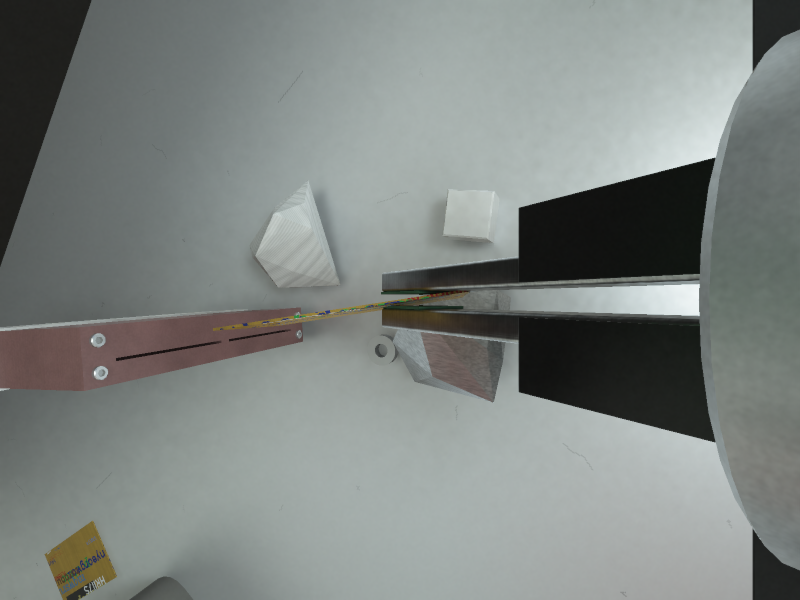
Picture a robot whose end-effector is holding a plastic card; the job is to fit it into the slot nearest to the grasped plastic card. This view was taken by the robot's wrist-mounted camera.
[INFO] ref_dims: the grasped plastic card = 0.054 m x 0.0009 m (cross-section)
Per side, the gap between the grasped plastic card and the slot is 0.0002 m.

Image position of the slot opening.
(176, 349)

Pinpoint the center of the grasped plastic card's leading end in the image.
(250, 326)

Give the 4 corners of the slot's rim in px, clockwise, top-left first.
(118, 357), (219, 340), (220, 343), (118, 360)

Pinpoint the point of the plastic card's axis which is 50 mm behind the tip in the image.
(372, 308)

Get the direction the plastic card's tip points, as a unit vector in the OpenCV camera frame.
[-0.98, 0.15, 0.10]

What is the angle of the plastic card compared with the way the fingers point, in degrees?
55°

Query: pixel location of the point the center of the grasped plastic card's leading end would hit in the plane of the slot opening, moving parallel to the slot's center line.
(164, 330)

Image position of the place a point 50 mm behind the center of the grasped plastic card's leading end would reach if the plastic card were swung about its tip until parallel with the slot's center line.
(363, 322)

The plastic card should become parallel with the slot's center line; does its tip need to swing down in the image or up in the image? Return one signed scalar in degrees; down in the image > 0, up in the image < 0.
-6

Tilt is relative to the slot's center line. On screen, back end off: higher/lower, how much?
Higher, 6°

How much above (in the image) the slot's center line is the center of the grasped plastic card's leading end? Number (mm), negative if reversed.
9

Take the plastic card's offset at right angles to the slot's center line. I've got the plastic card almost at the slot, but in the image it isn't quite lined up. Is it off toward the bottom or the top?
top

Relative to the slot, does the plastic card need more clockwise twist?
No.

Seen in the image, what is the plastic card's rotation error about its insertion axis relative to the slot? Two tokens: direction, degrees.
clockwise 2

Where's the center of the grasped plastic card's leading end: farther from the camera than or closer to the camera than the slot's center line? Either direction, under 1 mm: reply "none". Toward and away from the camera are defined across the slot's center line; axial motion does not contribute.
Closer

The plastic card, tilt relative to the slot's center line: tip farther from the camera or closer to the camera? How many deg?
Closer, 15°

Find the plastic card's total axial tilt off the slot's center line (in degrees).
16°
